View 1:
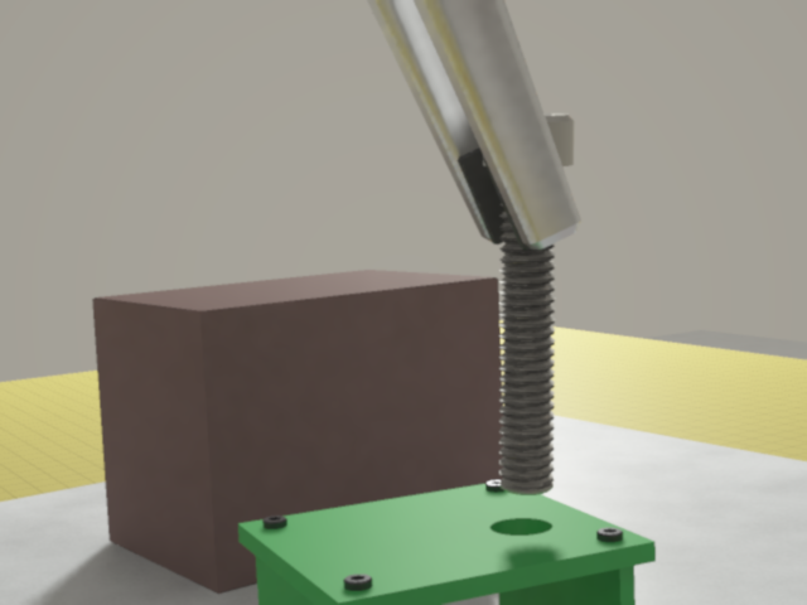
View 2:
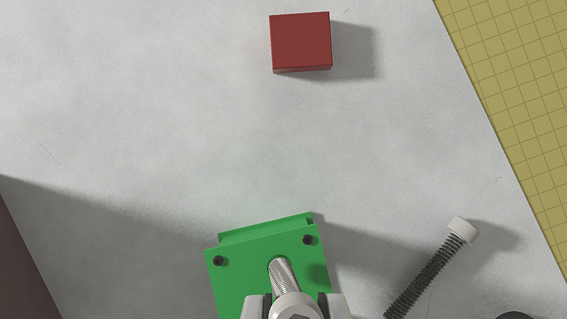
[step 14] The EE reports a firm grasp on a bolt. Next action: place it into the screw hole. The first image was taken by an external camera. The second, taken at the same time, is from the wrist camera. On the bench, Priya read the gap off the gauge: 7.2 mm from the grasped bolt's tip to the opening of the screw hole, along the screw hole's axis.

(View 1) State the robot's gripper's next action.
Swing the bolt's back end 2.2 deg to the left and 4.3 deg away from the viewer, pivoting on its leading end. Shift the bolt 1.2 mm to the left. Then guide it straight in.
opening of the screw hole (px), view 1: (521, 526)
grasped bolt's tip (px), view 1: (526, 487)
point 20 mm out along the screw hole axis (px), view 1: (517, 417)
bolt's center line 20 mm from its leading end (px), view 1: (527, 379)
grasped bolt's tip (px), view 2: (279, 268)
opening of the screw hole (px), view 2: (279, 267)
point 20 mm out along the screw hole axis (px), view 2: (279, 280)
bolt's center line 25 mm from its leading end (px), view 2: (284, 285)
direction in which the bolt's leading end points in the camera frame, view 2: [-0.08, 0.00, 1.00]
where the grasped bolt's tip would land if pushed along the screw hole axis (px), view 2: (280, 264)
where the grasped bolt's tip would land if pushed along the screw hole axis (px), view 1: (528, 526)

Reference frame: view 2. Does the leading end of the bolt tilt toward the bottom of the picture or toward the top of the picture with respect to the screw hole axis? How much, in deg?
0.9 deg down

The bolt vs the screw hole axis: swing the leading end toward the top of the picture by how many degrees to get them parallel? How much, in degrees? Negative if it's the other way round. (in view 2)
+0.9
